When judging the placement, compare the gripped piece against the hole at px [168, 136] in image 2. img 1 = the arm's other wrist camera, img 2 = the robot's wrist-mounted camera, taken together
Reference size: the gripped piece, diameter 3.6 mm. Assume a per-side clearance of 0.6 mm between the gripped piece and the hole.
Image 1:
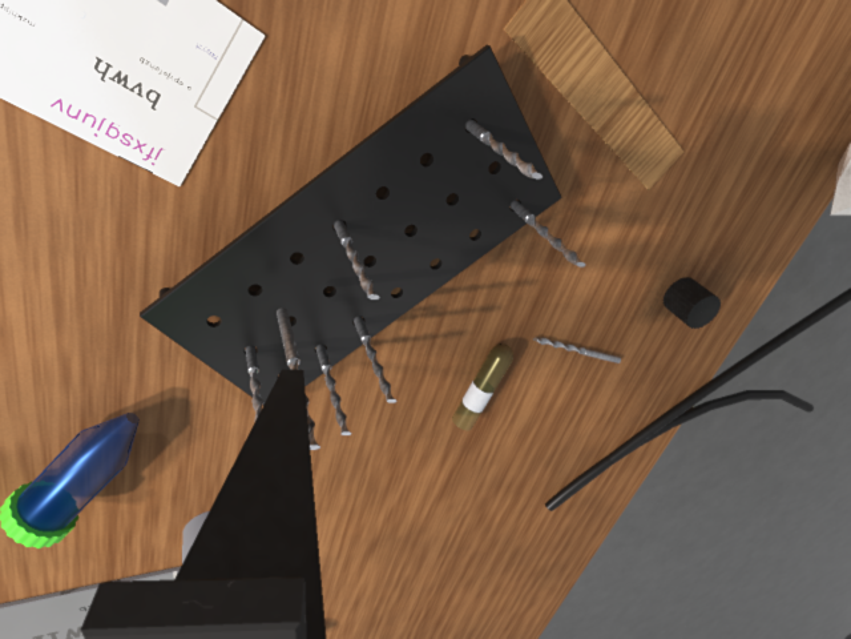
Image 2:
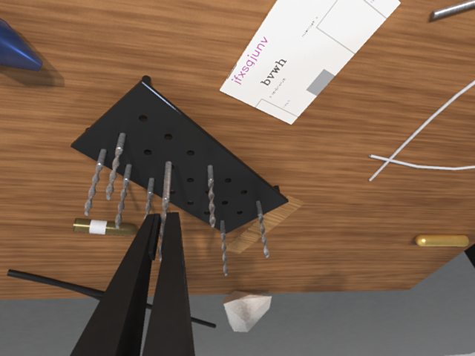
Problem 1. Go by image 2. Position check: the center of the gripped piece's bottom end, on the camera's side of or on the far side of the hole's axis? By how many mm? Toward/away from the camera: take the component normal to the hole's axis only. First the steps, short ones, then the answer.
Image 2: leading end at [168, 163], hole at [168, 136]
Image 1: leading end at [282, 311], hole at [255, 290]
Let g be the gap along the axis, d the offset away from image 2's camera, and s the offset to the right in image 2
s ≈ 1.4 mm
In image 2 it looks 14.9 mm out along the axis: 0.66 g + 0.75 d = 14.9
In image 1 it looks 7.2 mm across the axis (right is positive): 0.95 d + 0.3 s = 7.2
Solving: g = 14.5 mm, d = 7.1 mm
Answer: 7.1 mm to the far side
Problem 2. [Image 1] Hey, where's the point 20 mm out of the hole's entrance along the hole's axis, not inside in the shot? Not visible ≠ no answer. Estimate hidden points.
[260, 322]
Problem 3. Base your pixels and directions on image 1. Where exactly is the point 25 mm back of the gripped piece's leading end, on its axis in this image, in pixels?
[292, 358]
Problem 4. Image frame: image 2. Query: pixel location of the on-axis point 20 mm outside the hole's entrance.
[166, 160]
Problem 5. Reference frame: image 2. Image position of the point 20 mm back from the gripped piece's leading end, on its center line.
[166, 189]
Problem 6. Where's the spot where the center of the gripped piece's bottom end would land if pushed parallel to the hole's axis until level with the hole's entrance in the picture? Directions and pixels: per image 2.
[170, 145]
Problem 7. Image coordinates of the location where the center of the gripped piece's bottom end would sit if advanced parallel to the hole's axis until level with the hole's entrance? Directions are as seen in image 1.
[276, 288]
